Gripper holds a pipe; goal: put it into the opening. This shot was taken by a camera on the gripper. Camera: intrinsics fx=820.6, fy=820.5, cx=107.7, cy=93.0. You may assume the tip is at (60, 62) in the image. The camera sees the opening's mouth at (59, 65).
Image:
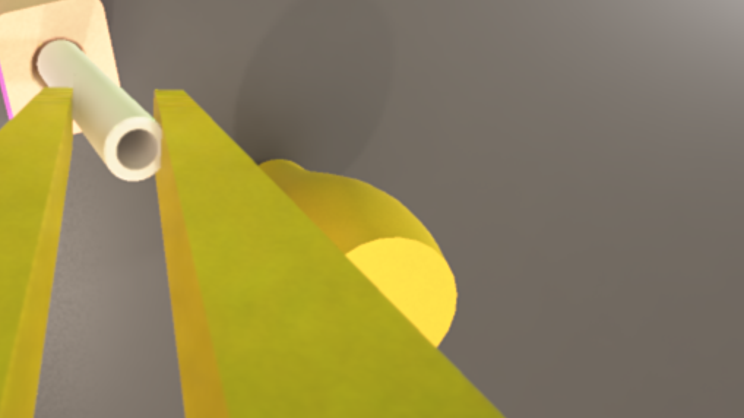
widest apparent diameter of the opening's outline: 56 px
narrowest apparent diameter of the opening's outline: 54 px
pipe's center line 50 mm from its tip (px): (115, 125)
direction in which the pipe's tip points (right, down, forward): [-0.25, -0.25, 0.94]
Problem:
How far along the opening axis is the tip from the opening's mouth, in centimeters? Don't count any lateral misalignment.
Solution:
Can't tell exactly from nearly end-on: probably 0.00 to 1.20 cm. A look from the side would settle it.
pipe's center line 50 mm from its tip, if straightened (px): (87, 123)
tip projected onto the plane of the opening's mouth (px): (59, 59)
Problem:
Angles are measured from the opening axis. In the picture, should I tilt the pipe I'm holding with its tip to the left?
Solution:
No
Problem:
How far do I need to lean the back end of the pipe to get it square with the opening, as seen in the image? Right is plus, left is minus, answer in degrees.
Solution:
-6°
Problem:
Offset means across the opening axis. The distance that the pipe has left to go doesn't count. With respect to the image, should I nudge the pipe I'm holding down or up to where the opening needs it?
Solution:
down
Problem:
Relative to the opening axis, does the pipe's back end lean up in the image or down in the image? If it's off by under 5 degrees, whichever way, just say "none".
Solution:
none
